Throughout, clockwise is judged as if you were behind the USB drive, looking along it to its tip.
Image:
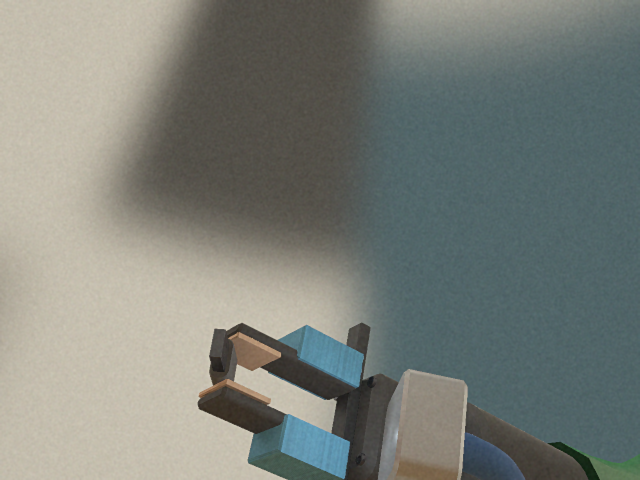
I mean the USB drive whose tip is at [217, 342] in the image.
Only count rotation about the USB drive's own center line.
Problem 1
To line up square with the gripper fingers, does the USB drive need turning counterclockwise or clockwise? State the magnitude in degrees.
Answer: counterclockwise, 4°
